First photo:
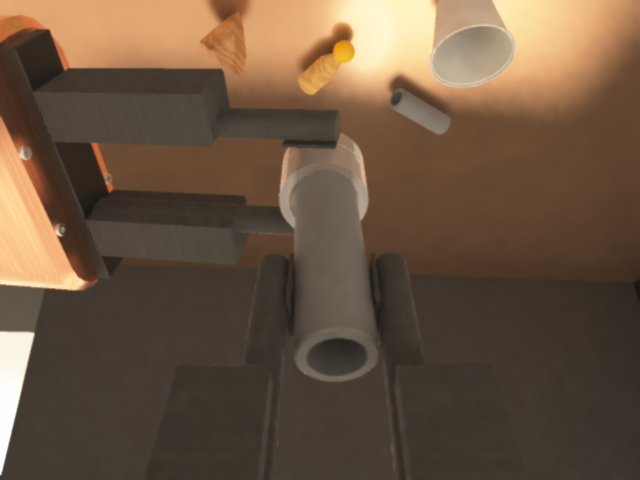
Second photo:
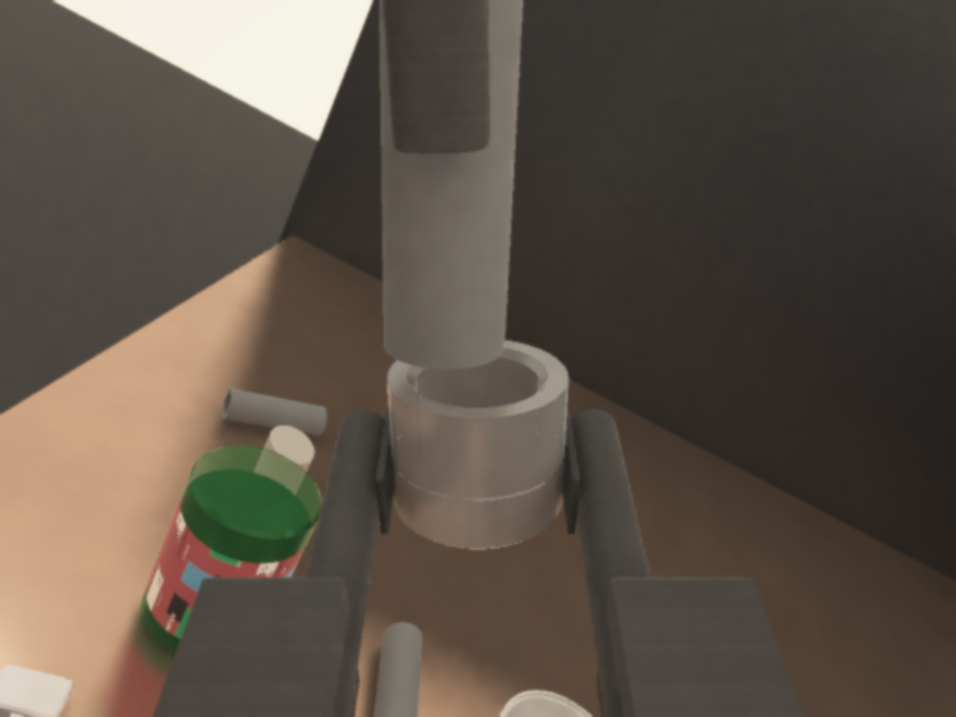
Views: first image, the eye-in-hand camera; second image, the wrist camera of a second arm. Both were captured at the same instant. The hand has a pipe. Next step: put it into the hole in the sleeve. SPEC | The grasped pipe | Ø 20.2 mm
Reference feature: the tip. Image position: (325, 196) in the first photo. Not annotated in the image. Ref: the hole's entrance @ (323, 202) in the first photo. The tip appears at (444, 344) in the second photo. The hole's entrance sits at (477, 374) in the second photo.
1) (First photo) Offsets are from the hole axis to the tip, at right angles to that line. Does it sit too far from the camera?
No.

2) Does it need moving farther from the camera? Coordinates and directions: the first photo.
Yes.

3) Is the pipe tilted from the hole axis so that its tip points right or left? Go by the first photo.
left

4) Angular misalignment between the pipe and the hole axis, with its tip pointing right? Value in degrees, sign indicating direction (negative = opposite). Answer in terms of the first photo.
-2

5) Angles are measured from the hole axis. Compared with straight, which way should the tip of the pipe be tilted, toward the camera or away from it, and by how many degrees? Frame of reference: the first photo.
Away from the camera, 2°

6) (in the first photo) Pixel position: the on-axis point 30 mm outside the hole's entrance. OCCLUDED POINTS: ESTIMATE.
(324, 258)

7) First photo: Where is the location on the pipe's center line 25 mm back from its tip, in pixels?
(329, 246)

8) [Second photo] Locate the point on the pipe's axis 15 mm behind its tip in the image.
(446, 258)

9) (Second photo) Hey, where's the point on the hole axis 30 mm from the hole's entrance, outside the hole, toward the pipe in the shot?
(477, 198)

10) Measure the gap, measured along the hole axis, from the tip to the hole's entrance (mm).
5.1

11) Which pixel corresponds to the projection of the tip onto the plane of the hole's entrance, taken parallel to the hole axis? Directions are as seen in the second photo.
(444, 372)

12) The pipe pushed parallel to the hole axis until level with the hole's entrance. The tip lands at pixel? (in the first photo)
(325, 188)

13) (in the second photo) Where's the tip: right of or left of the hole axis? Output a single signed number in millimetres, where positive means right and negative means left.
-5.6
